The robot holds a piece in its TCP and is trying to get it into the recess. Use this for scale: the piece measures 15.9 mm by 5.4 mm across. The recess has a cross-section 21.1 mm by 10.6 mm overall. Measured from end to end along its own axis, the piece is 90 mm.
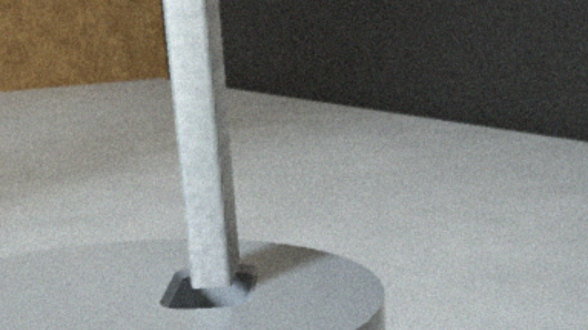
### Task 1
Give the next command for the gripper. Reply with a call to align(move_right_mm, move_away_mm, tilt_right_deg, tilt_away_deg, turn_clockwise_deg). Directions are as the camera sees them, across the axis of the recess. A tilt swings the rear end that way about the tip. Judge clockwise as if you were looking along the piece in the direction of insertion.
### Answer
align(-0.8, -1.4, 0, 0, 0)
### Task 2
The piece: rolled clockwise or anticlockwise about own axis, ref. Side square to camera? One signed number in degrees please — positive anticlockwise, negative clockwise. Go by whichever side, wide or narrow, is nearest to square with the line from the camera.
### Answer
-7
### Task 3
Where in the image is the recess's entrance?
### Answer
[212, 285]
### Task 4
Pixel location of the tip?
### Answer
[216, 272]
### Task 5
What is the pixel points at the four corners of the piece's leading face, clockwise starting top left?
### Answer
[203, 259], [240, 258], [231, 286], [191, 288]
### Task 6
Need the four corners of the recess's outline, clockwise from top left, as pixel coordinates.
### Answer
[183, 268], [254, 264], [244, 304], [163, 308]
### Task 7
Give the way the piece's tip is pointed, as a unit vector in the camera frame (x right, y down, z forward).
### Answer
[0.05, 0.93, 0.37]
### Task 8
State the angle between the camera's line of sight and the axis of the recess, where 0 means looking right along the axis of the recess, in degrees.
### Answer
75
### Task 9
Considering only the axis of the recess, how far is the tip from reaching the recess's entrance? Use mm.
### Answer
1.4 mm
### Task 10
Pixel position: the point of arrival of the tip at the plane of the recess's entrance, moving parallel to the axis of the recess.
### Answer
[217, 282]
